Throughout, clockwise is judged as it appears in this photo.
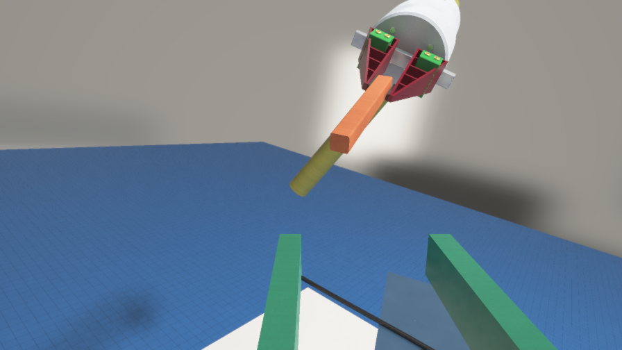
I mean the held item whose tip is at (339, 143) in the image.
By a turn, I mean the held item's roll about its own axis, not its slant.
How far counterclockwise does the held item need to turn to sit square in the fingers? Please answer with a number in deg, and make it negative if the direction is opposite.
-17
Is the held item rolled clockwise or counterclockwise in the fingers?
counterclockwise
